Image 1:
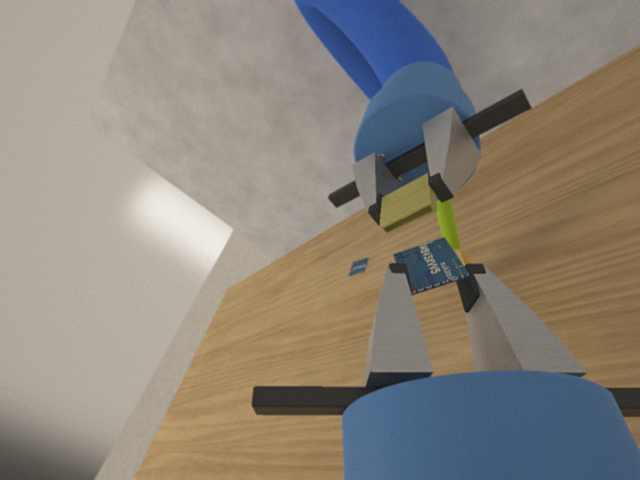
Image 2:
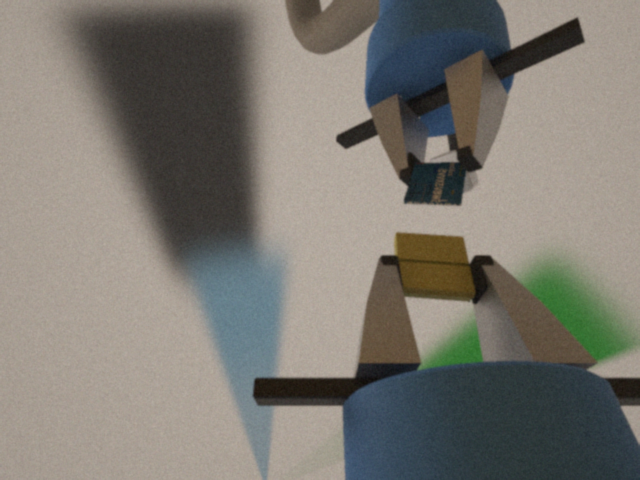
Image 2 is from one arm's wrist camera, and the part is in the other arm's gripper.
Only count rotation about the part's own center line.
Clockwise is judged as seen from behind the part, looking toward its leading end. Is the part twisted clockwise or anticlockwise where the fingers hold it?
anticlockwise
